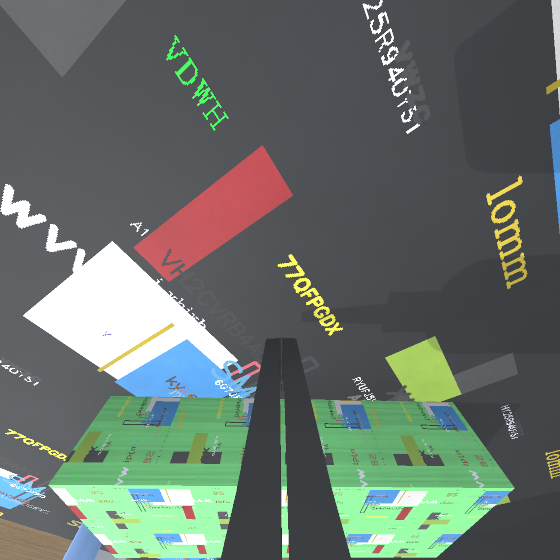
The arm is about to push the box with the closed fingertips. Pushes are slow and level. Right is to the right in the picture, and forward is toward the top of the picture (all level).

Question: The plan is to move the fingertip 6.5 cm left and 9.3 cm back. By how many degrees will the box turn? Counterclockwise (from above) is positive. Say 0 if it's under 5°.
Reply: 18
